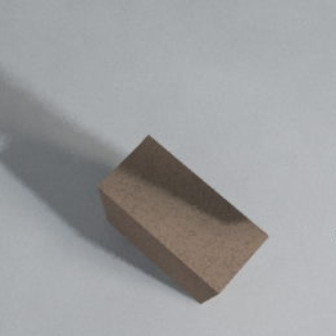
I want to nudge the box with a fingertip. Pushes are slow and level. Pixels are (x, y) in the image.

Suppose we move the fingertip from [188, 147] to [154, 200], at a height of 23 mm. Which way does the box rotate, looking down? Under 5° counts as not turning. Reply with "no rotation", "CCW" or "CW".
CCW
